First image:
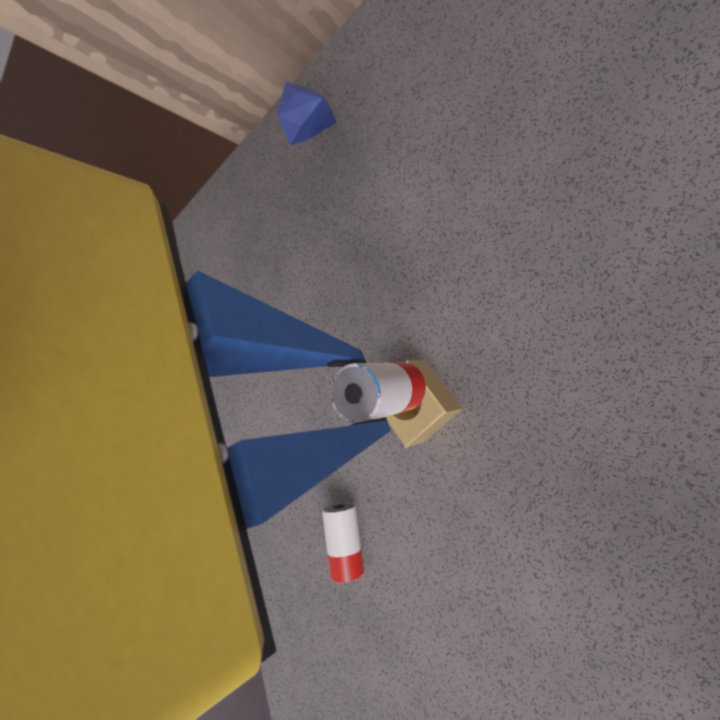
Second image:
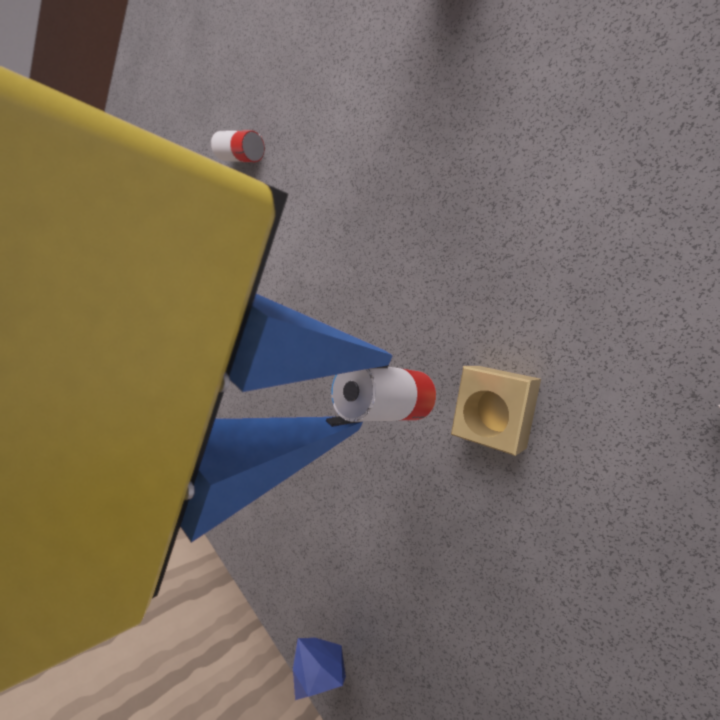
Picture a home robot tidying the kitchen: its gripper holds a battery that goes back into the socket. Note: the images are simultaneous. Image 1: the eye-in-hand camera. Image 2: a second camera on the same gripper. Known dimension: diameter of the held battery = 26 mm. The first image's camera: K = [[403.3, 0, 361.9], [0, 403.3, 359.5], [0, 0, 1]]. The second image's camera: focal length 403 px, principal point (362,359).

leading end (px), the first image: (403,386)
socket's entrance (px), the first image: (403,400)
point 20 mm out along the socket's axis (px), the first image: (386,402)
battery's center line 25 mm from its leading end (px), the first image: (381,389)
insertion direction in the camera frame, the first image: [0.61, 0.00, 0.79]
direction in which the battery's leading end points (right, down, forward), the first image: [0.52, -0.01, 0.86]
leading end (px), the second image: (414,395)
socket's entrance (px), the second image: (485,413)
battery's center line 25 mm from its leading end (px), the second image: (386,393)
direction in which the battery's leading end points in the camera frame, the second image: [0.65, 0.10, 0.76]
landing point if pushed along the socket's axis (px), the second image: (446,391)
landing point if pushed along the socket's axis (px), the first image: (437,383)

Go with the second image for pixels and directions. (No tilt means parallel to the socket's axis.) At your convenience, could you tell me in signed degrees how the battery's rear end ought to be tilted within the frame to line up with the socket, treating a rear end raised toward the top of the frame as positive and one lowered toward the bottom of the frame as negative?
-7°

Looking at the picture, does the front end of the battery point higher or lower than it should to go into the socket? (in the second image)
lower

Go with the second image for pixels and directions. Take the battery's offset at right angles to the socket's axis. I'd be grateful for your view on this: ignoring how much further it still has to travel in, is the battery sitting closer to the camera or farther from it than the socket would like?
farther

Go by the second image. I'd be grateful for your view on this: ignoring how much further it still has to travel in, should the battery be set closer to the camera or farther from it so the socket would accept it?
closer
